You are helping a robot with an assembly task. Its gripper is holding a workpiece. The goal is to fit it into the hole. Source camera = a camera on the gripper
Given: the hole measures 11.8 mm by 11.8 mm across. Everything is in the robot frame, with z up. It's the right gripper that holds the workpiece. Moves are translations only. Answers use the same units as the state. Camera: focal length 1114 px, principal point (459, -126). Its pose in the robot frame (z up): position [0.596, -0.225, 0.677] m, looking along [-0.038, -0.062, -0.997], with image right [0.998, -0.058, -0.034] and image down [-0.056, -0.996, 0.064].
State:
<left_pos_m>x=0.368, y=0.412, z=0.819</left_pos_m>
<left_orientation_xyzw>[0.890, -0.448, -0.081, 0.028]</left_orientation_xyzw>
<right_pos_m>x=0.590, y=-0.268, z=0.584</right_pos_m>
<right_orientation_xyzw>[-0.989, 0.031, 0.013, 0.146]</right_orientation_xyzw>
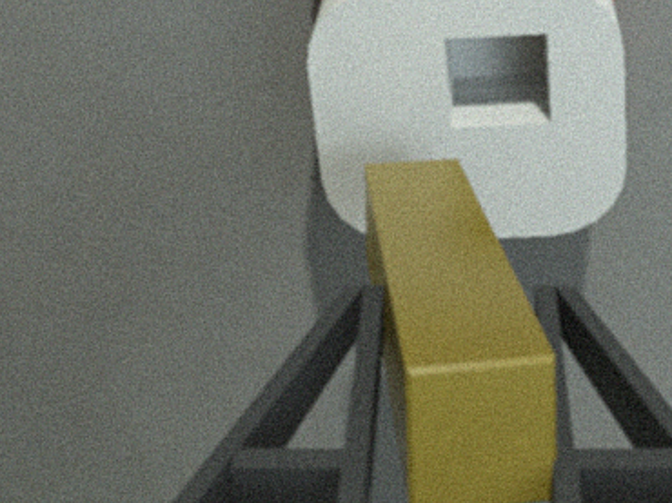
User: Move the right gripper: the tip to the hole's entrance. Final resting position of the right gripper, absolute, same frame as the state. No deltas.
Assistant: x=0.600, y=-0.256, z=0.577
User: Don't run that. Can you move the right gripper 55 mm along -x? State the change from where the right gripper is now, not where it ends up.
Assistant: x=-0.055, y=0.000, z=0.000
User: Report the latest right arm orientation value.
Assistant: [-0.989, 0.031, 0.013, 0.146]
